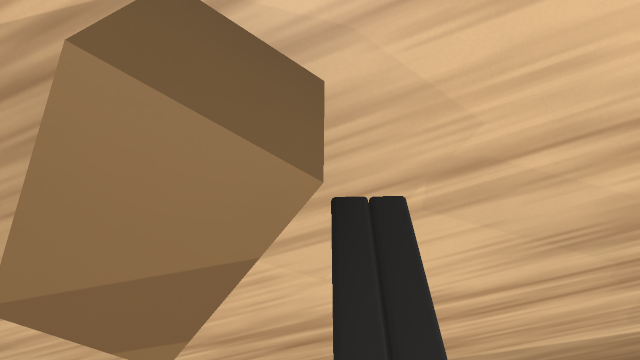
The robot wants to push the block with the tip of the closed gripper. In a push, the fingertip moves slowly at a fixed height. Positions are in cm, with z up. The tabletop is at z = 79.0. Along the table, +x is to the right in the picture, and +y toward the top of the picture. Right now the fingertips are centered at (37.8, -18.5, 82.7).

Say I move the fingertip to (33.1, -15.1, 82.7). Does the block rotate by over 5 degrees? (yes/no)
yes

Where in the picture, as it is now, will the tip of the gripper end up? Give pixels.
(174, 120)

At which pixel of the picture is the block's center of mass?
(167, 189)
